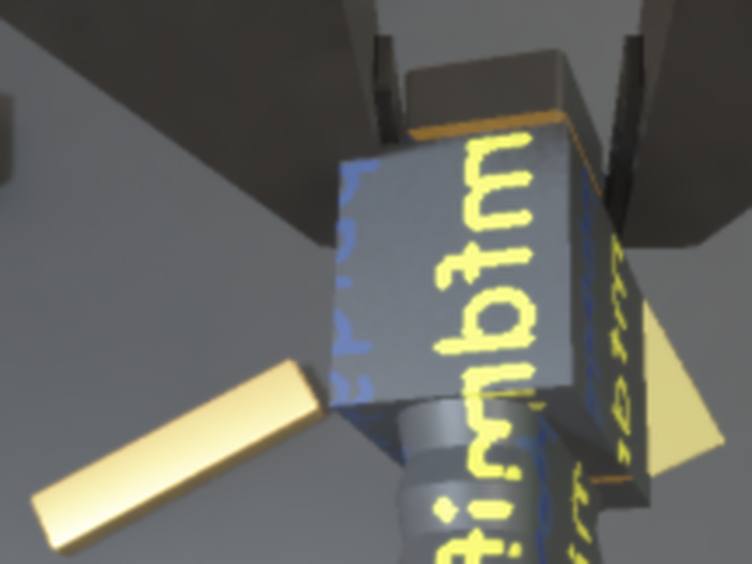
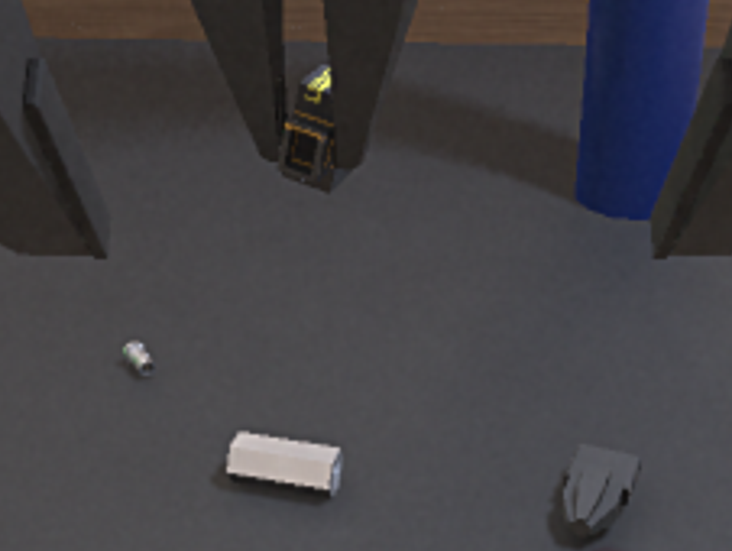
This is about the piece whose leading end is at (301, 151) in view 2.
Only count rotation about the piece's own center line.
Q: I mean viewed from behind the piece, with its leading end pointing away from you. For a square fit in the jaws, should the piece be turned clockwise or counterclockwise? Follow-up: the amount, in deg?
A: 15° clockwise
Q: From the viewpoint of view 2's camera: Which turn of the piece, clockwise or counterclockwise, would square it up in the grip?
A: counterclockwise
